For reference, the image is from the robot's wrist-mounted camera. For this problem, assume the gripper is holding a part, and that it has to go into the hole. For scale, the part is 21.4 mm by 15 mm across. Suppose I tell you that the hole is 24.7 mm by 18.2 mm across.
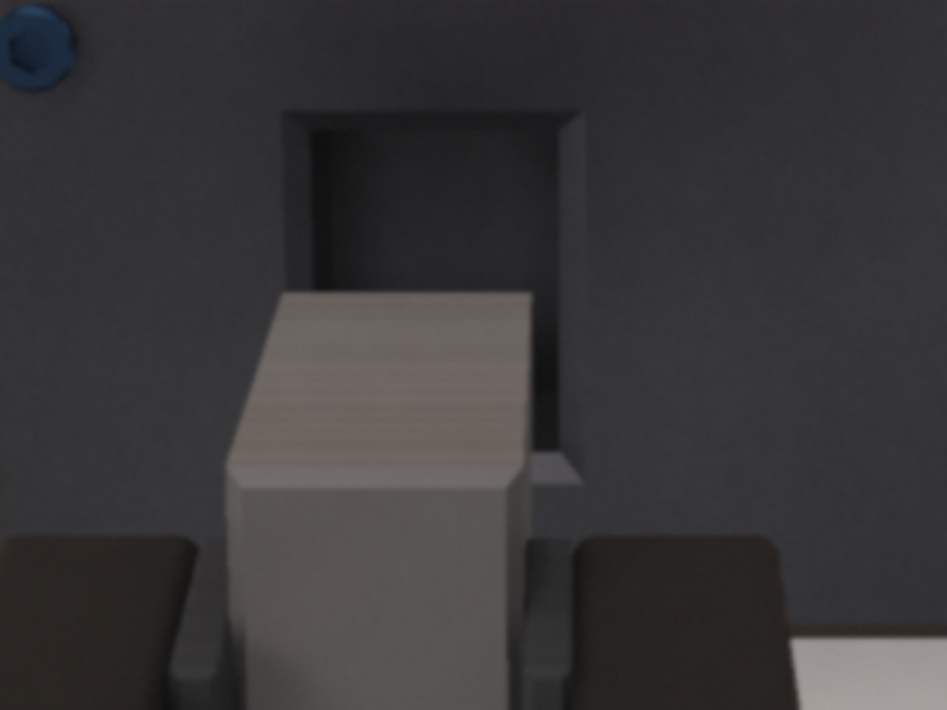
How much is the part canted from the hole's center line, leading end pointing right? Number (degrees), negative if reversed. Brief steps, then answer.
Leading end at (409, 456)
30 mm back along its center line: (382, 636)
If it were straight, that would be at (382, 635)
The difference has a component of 0.1 px right
At about 19.11 px/mm, that's 0.1 / 19.11 = 0.0 mm
Its back end leans asin(0.0 / 30) = 0° that way
So: 0

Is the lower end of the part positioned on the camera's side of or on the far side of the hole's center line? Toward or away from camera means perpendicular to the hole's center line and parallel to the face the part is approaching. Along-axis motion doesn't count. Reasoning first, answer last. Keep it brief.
Leading end at (409, 456), hole at (435, 300)
Gap along the axis ≈ 39.0 mm
Pushed straight in, it lands at (435, 290)
Its miss has a component of 9.5 px towards the camera
Scale that way ≈ 13.16 px/mm
Offset = 9.5 / 13.16 = 0.7 mm
So: camera's side

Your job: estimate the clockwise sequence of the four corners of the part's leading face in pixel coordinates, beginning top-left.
(298, 302), (517, 302), (518, 607), (305, 607)

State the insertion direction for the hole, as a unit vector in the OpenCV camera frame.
[0.00, -0.25, 0.97]

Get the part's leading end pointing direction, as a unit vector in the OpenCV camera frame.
[0.00, -0.26, 0.97]

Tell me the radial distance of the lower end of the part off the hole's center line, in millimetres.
0.7

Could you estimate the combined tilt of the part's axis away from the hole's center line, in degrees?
0
